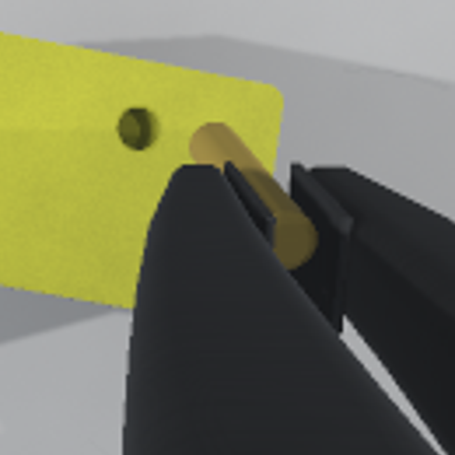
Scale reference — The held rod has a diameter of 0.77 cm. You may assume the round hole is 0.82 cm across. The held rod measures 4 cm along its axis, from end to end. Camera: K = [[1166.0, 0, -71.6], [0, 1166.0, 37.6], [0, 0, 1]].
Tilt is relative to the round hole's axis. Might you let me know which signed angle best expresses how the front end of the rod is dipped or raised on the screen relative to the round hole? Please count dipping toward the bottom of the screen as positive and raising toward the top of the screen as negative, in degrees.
-18.2°
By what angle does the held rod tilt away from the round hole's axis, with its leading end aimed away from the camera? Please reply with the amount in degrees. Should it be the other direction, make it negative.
7.6
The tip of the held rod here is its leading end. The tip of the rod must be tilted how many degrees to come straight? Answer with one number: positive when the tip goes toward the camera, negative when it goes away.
+7.6°
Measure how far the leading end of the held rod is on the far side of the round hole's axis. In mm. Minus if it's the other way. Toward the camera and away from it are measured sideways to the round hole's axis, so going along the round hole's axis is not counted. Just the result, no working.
-1
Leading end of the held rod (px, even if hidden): [212, 143]
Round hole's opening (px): [139, 128]
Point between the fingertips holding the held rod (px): [257, 213]
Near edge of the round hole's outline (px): [118, 130]
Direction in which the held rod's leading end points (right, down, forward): [0.01, -0.22, 0.98]
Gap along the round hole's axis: 43 mm
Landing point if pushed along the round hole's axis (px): [136, 147]
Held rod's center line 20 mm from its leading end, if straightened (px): [260, 140]
